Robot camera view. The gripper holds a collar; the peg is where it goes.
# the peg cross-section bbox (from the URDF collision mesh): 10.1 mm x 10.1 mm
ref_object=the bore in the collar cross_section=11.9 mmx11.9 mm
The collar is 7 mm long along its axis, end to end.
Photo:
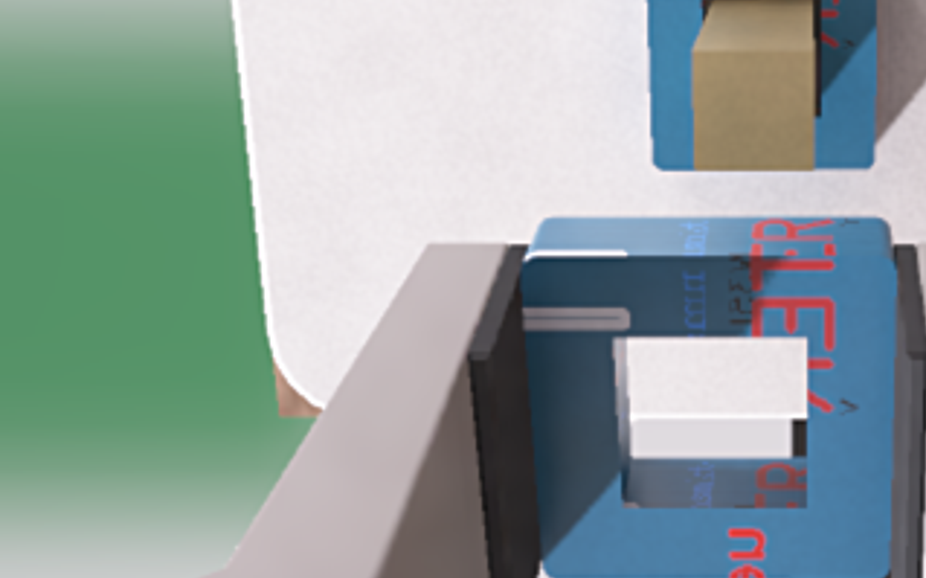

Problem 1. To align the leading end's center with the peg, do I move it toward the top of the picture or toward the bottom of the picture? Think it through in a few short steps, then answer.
Leading end at [717, 377], peg at [753, 111]
Gap along the axis ≈ 36.7 mm
Pushed straight on, it lands at [737, 245]
Its miss has a component of 133.8 px toward the bottom of the picture
Scale that way ≈ 11.69 px/mm
Offset = 133.8 / 11.69 = 11.4 mm
So: Up
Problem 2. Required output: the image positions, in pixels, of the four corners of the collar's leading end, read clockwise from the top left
[535, 215], [891, 215], [885, 526], [557, 527]
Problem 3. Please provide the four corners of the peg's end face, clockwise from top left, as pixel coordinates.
[691, 50], [813, 50], [813, 171], [694, 171]
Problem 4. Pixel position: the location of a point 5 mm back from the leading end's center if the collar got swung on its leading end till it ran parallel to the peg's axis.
[713, 401]
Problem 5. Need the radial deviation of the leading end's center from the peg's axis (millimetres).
11.5
